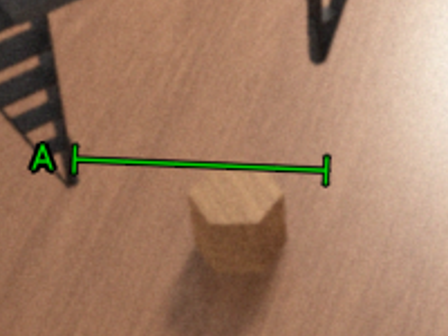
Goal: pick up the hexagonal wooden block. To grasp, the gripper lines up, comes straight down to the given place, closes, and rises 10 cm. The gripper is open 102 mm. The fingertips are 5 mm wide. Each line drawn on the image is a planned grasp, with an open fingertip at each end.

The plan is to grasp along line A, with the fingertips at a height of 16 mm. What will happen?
The fingers miss it, and close on air.
